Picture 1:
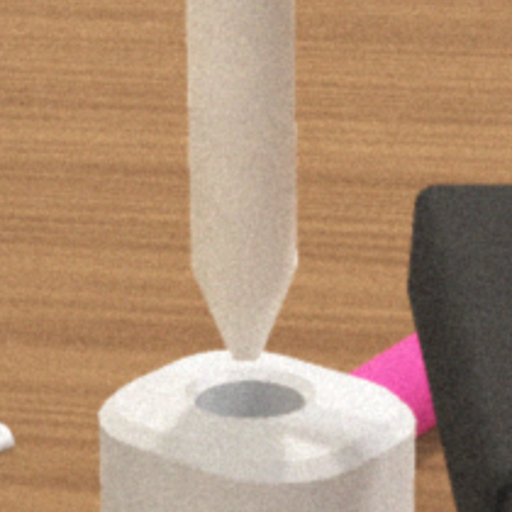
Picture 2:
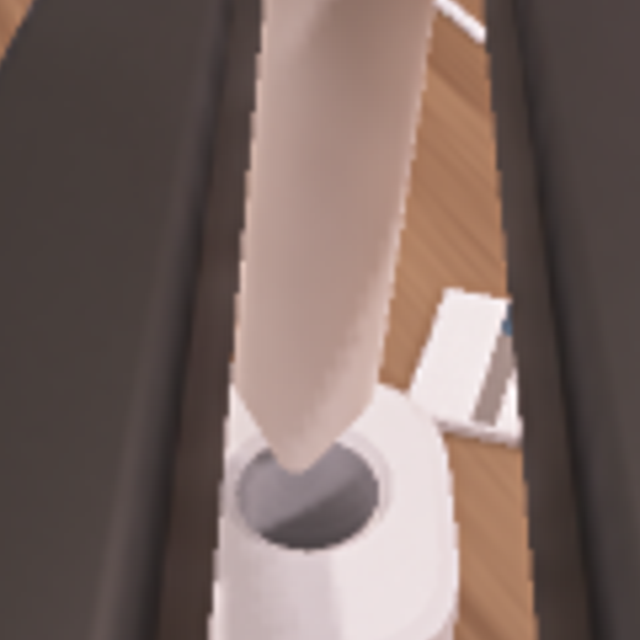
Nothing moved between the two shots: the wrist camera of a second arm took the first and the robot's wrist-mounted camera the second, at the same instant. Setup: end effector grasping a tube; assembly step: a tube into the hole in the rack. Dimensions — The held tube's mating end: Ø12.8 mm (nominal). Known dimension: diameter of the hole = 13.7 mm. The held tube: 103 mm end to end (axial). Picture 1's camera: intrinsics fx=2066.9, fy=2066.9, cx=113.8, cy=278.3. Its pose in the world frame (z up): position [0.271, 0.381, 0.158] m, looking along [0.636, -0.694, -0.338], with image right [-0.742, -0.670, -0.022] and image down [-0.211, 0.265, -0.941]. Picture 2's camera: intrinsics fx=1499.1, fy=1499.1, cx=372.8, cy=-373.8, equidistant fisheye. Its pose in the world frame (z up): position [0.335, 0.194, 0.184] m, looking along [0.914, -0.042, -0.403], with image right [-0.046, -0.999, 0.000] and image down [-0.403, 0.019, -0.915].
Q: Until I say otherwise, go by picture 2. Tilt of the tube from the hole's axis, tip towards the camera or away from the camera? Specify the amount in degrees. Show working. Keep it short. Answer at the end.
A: Tip at (295, 459)
50 mm back along its center line: (345, 26)
If it were straight, that would be at (272, 67)
The difference has a component of 43.6 px away from the camera
At about 8.63 px/mm, that's 43.6 / 8.63 = 5.1 mm
Its back end leans asin(5.1 / 50) = 6° that way, so its tip points towards the camera
Answer: Towards, 6 deg
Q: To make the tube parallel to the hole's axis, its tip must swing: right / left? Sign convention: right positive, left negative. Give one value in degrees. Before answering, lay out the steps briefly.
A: Tip at (295, 459)
50 mm back along its center line: (345, 26)
If it were straight, that would be at (272, 67)
The difference has a component of 76.9 px right
At about 13.64 px/mm, that's 76.9 / 13.64 = 5.6 mm
Its back end leans asin(5.6 / 50) = 6° that way, so its tip points left
Answer: +6
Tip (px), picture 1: (245, 359)
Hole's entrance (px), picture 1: (250, 391)
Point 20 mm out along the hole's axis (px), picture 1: (250, 238)
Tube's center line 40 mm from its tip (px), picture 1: (240, 31)
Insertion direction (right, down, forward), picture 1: [0.02, 0.94, 0.34]
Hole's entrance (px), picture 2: (307, 485)
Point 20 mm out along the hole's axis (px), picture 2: (300, 362)
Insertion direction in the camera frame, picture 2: [0.00, 0.92, 0.40]
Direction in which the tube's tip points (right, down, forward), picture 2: [-0.10, 0.95, 0.30]
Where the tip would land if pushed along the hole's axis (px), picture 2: (296, 485)
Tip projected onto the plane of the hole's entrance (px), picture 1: (245, 394)
